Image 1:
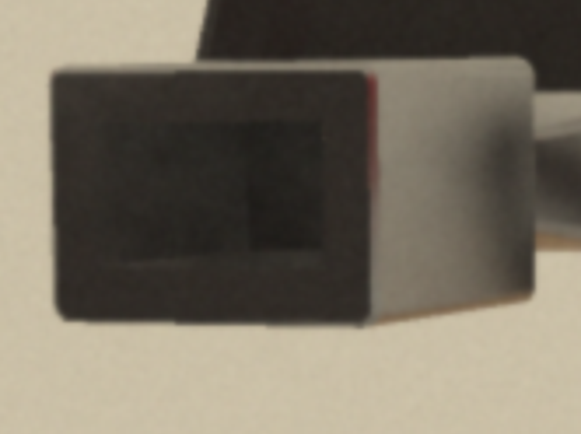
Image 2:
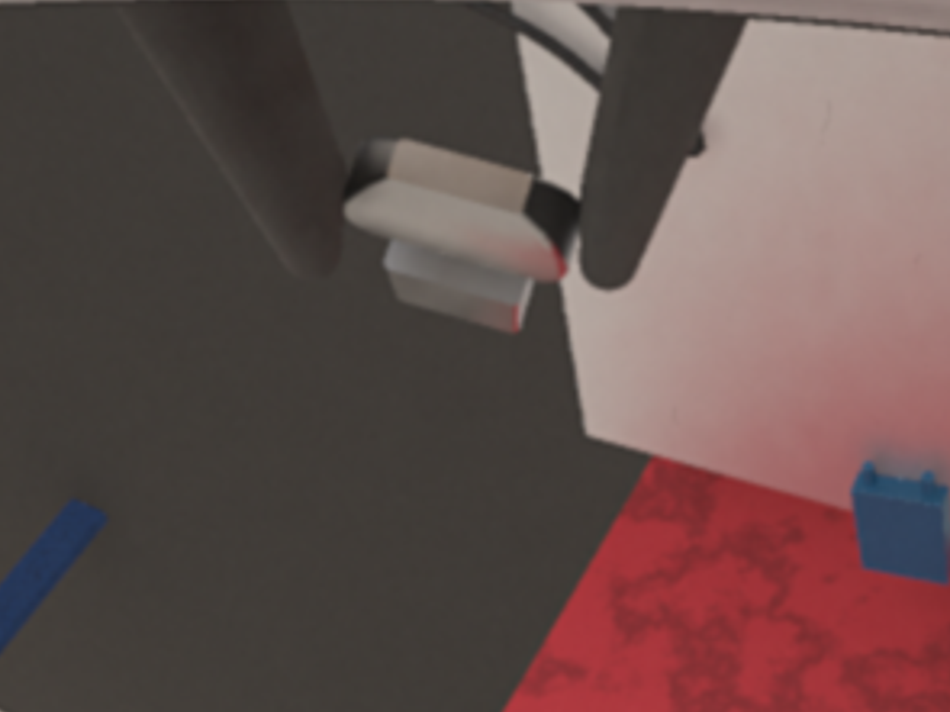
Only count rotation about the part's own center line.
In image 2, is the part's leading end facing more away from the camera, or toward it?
away
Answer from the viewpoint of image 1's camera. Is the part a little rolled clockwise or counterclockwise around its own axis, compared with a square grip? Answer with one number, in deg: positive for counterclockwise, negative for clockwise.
14.4
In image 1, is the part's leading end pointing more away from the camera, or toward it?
toward
